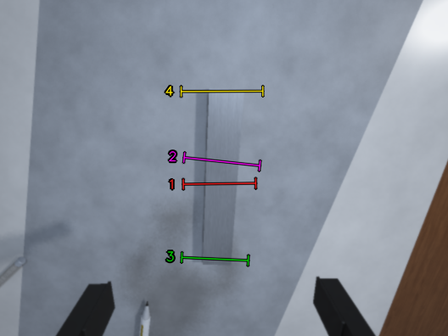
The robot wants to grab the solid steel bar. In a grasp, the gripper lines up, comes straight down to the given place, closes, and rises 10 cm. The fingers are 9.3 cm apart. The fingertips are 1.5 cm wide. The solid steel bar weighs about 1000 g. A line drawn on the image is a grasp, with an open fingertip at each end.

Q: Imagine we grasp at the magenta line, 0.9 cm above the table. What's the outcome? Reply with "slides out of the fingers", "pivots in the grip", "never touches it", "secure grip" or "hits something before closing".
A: pivots in the grip
